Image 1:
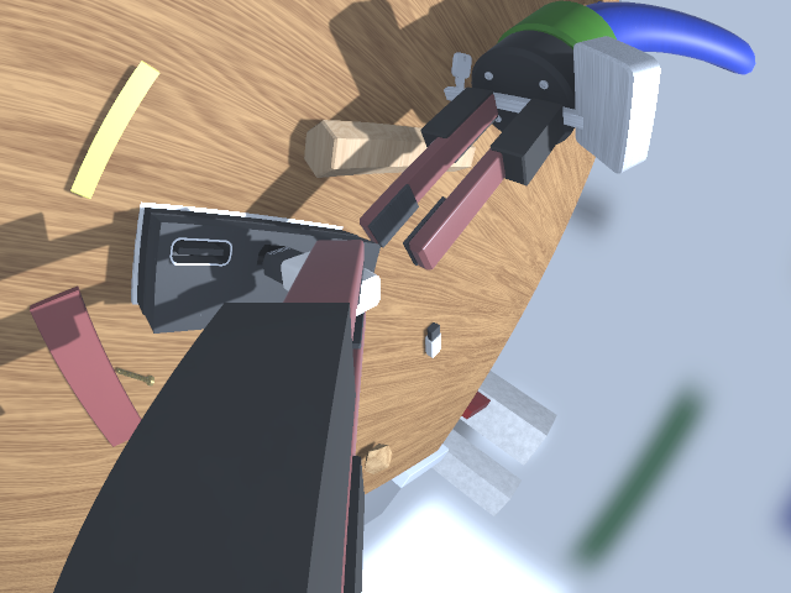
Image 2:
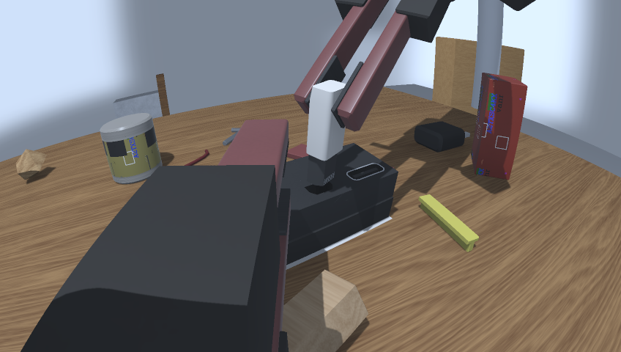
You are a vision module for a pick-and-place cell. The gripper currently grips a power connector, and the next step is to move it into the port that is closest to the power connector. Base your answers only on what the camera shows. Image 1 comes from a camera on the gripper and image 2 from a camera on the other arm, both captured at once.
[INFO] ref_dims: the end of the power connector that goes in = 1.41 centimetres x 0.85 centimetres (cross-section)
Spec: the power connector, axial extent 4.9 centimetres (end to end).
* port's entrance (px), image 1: (273, 255)
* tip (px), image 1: (277, 259)
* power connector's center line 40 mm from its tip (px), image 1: (342, 288)
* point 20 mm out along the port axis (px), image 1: (299, 269)
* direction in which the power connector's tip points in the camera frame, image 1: [-0.76, -0.31, 0.58]
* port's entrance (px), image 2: (320, 187)
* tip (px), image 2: (321, 178)
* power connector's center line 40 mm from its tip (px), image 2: (329, 105)
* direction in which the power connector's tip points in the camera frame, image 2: [-0.06, 0.81, 0.58]
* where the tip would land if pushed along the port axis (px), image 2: (321, 186)
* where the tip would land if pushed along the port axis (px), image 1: (271, 256)
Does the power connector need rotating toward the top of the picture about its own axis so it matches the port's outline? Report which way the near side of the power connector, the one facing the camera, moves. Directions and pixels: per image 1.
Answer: yes
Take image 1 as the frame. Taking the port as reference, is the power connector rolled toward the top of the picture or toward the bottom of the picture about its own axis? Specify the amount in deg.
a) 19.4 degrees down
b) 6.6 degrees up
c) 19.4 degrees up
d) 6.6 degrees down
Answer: a
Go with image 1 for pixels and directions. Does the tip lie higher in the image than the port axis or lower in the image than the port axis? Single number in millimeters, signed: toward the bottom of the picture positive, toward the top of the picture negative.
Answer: 0.7
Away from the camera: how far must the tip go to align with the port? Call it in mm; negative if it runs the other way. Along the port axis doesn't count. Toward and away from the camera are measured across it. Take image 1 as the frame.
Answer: 0.6
